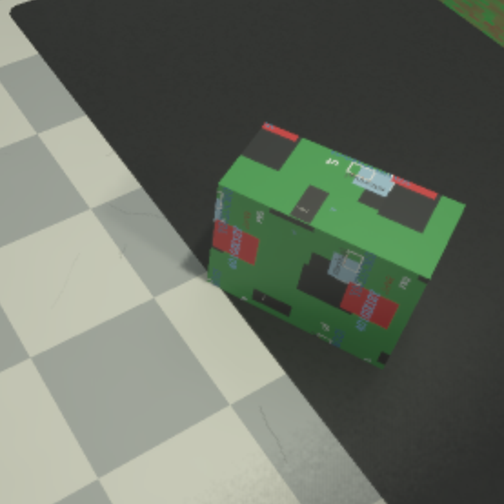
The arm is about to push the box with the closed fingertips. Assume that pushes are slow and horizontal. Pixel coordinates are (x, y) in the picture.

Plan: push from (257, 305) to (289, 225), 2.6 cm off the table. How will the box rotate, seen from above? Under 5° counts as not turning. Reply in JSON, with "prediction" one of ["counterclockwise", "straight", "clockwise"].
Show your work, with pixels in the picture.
In the picture, it goes mostly up.
The center of mass is at (324, 246). Projected to the push's height, it's at (322, 252).
The push's line passes left of the center of mass.
Pushing up, left of the center of mass, turns it clockwise.
Answer: {"prediction": "clockwise"}
